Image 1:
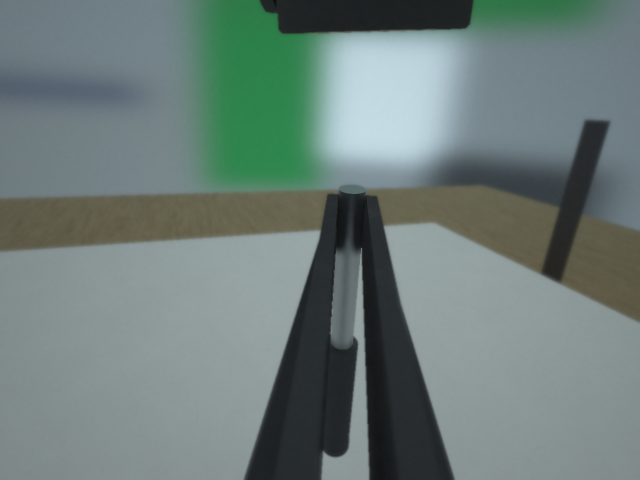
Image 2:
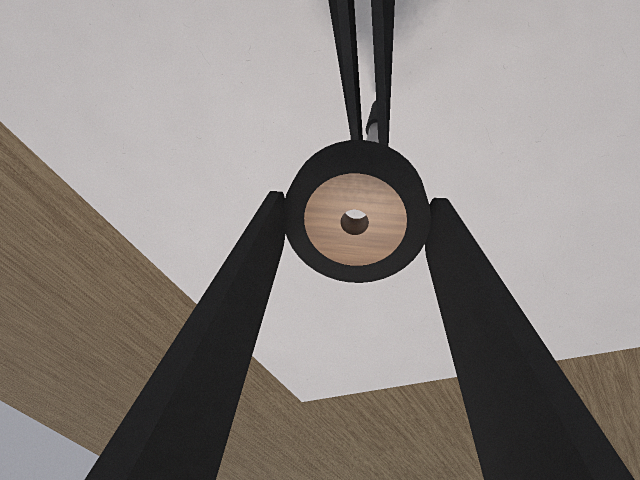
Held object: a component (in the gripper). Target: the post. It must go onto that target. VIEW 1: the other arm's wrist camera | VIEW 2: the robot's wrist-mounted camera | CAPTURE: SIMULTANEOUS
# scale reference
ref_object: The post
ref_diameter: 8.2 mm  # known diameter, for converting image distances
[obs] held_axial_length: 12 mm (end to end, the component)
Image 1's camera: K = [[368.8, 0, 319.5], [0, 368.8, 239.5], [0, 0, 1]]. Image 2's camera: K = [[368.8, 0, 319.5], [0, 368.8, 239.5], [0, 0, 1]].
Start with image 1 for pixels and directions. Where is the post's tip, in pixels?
(352, 188)

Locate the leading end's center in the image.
(371, 31)

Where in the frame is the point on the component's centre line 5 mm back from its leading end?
(372, 7)

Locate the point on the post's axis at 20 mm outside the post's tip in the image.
(357, 118)

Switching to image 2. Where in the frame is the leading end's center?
(356, 206)

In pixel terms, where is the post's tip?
(369, 164)

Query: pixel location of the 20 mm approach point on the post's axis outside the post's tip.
(366, 182)

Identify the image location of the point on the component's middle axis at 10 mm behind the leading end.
(354, 219)

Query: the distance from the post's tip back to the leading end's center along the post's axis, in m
0.041

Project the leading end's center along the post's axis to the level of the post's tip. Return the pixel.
(365, 166)

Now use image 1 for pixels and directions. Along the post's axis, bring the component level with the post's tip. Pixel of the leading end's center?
(359, 188)

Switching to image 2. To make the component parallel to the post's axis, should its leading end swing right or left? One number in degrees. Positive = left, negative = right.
-2

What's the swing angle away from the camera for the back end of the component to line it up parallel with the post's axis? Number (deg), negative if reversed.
+2

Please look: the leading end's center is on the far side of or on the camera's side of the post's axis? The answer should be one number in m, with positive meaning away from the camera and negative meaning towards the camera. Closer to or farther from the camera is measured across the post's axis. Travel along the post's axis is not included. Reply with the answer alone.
+0.001

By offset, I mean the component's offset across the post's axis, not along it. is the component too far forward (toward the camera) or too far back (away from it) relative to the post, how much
too far back, 1 mm

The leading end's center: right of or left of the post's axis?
left
